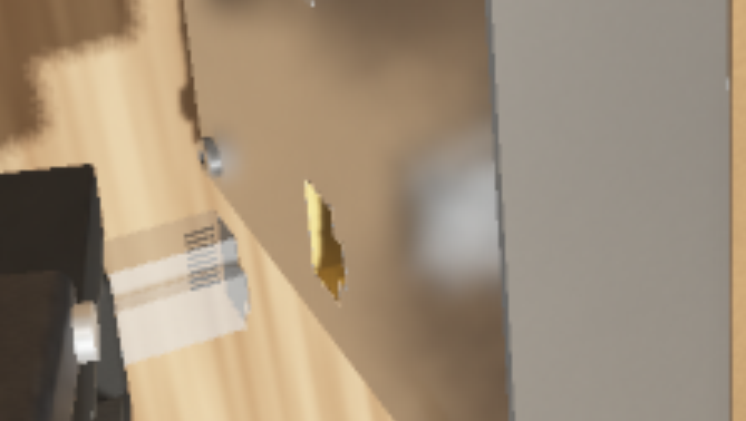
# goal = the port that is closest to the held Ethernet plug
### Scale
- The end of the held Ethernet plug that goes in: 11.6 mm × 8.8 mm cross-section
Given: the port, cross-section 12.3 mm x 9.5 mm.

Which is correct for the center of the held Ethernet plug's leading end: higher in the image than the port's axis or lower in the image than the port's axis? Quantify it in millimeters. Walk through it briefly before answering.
Tip at [231, 268], port at [322, 241]
Gap along the axis ≈ 11.0 mm
Pushed straight in, it lands at [323, 240]
Its miss has a component of 0.5 px up in the image
Scale that way ≈ 9.12 px/mm
Offset = 0.5 / 9.12 = 0.1 mm
So: 0.1 mm higher
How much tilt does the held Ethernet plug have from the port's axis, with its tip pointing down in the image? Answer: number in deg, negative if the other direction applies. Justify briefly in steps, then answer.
Tip at [231, 268]
10 mm back along its center line: [145, 293]
If it were straight, that would be at [145, 293]
The difference has a component of 0.2 px up in the image
At about 9.37 px/mm, that's 0.2 / 9.37 = 0.0 mm
Its tail end leans asin(0.0 / 10) = 0° that way
So: 0
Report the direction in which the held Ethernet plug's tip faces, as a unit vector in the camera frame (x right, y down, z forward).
[0.94, -0.22, 0.26]
